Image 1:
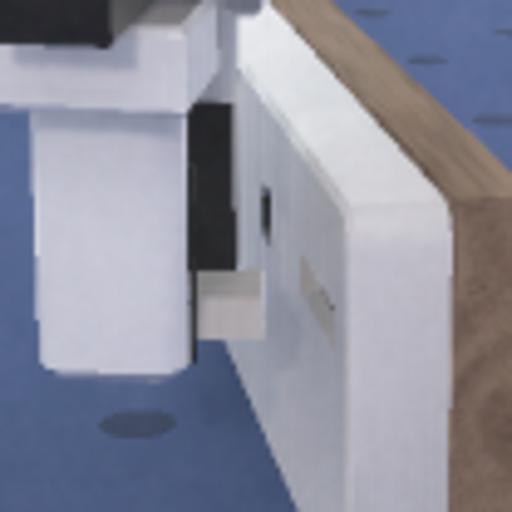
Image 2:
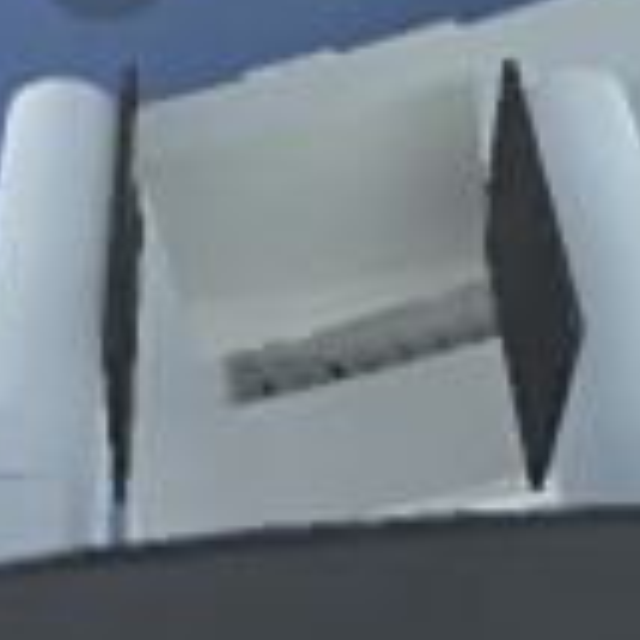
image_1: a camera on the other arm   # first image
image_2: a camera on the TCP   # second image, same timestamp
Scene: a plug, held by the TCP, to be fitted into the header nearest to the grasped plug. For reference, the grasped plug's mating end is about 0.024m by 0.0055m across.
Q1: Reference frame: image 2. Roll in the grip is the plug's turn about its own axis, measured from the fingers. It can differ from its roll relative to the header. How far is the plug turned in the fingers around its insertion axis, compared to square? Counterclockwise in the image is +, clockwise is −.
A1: 12°

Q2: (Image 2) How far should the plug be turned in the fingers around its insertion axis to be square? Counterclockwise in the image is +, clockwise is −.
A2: -12°

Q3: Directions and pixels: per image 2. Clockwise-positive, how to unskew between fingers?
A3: +12°

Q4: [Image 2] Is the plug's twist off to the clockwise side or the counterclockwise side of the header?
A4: counterclockwise

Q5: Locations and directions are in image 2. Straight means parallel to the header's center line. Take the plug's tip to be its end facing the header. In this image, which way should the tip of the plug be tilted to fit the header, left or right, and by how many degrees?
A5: Right, 9 degrees

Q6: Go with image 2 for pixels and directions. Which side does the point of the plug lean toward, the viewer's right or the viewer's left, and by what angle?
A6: The viewer's left, 9°

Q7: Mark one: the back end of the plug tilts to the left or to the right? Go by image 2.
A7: right
